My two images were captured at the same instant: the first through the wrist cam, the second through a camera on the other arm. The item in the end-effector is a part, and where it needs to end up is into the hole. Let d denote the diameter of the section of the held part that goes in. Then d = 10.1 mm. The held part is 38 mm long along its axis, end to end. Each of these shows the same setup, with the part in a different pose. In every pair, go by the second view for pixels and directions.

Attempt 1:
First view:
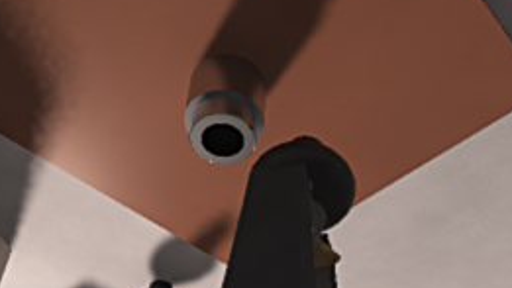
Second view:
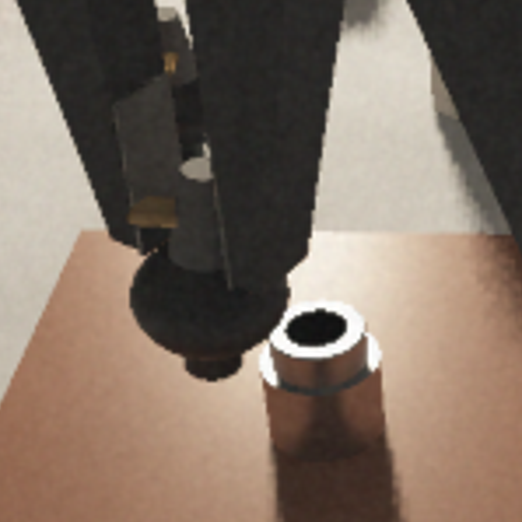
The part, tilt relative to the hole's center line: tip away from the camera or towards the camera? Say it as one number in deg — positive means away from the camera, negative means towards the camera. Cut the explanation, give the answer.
-2

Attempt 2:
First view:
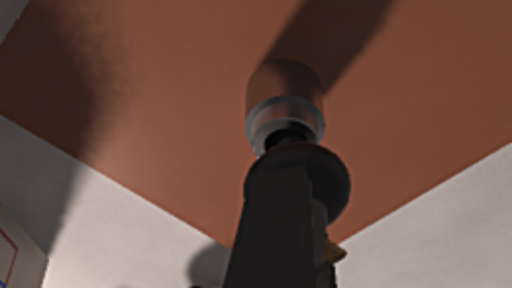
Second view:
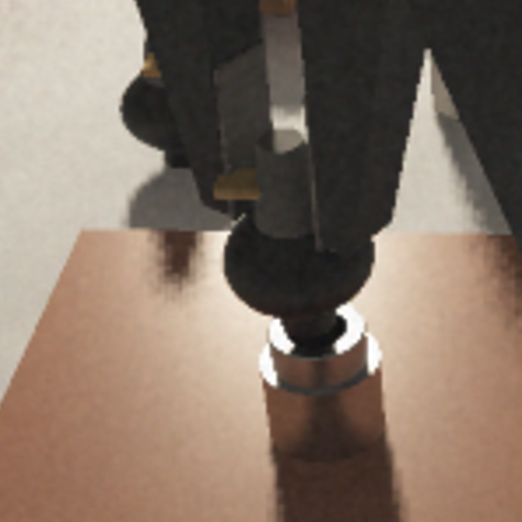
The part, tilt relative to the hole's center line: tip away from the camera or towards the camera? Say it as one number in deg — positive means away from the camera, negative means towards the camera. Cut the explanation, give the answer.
2
